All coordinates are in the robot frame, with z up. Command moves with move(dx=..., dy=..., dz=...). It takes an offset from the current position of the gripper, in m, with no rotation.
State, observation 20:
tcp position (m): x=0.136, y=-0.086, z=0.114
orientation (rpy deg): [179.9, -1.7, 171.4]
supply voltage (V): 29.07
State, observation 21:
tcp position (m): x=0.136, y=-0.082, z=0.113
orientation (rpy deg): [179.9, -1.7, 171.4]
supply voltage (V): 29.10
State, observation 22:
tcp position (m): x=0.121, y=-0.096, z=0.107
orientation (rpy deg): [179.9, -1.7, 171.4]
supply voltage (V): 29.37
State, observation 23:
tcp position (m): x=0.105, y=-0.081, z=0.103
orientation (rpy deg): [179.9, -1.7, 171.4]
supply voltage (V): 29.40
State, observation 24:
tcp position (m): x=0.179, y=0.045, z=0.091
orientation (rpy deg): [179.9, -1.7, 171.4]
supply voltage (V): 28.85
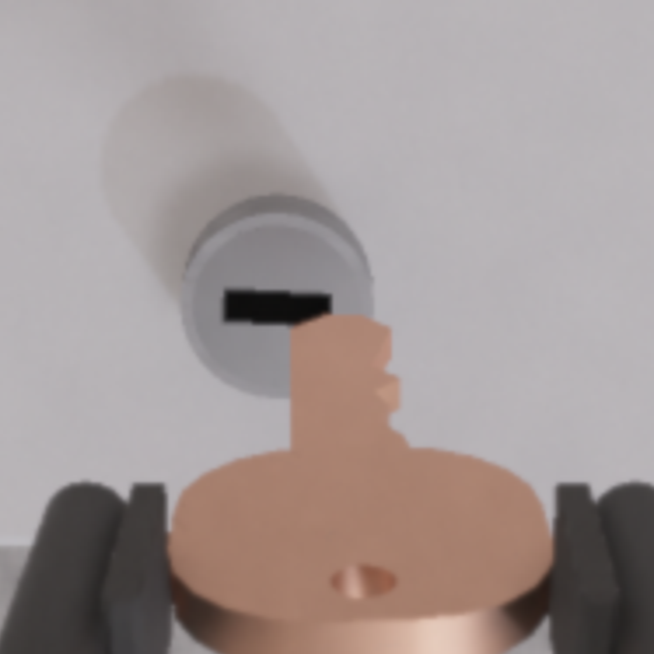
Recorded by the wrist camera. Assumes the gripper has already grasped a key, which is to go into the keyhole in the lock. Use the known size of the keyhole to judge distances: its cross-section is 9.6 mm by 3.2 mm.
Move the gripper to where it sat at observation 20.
move(dx=-0.043, dy=-0.131, dz=0.023)
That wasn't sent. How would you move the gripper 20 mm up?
move(dx=0.000, dy=0.000, dz=0.020)
